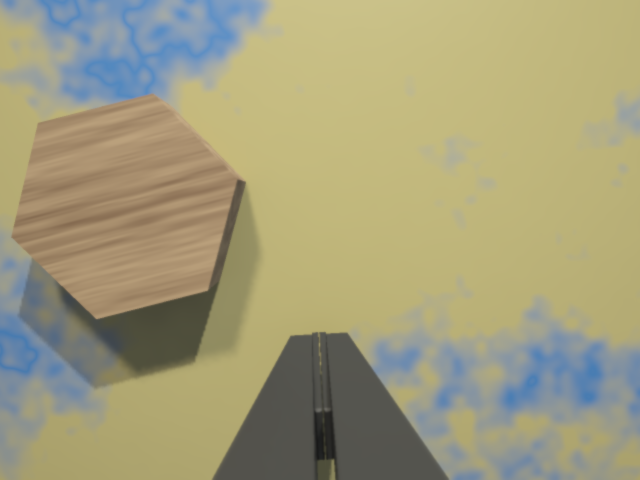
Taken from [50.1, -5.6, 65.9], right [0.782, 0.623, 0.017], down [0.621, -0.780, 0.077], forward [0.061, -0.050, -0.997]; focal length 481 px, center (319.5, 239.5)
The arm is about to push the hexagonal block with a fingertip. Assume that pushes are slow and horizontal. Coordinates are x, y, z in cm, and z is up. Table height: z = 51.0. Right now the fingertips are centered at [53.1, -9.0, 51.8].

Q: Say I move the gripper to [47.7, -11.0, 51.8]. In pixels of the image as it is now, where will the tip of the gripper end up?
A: [132, 295]

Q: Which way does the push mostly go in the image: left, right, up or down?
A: left

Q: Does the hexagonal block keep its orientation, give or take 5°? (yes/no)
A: no
